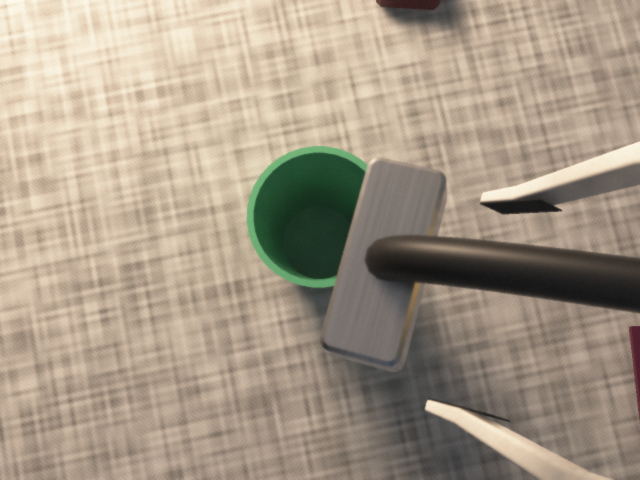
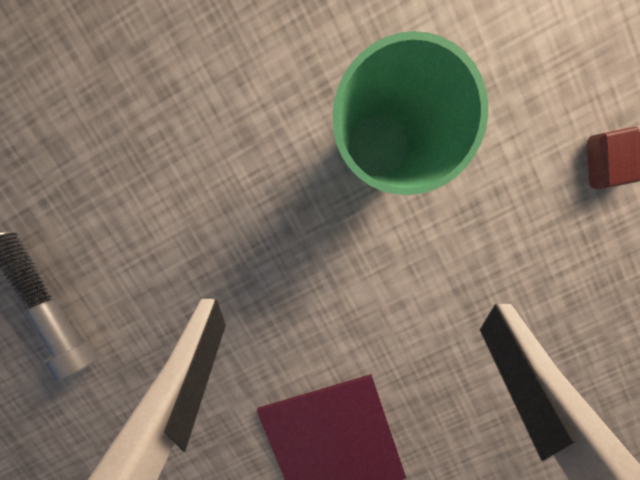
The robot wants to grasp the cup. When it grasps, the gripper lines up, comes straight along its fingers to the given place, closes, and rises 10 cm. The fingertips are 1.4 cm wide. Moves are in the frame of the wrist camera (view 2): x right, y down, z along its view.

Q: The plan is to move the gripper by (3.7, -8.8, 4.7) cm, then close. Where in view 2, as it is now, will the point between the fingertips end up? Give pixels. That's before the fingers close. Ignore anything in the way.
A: (417, 112)

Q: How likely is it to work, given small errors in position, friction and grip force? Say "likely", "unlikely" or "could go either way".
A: likely

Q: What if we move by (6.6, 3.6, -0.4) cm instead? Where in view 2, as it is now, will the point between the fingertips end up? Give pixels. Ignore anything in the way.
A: (559, 431)

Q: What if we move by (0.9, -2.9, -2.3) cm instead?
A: (399, 225)

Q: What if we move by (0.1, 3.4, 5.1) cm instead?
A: (344, 354)

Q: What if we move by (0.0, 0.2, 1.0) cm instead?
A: (350, 312)

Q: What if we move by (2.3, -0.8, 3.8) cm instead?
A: (392, 277)

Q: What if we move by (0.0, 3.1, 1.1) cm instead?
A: (349, 392)

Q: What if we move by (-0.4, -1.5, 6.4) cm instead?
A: (332, 257)
